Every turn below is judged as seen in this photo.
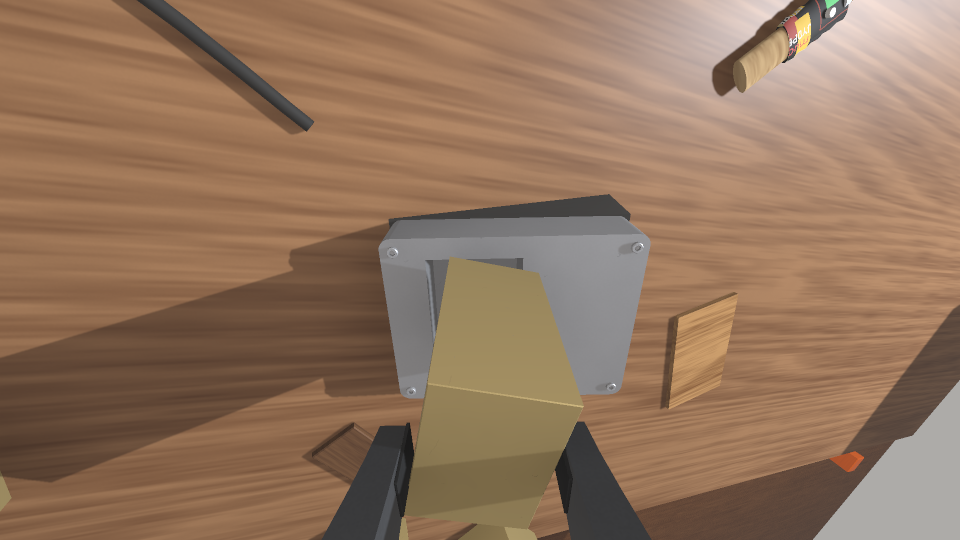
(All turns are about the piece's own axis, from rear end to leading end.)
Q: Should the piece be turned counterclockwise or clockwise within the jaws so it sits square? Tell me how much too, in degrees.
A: 13° counterclockwise
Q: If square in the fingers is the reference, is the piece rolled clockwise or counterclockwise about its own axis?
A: clockwise
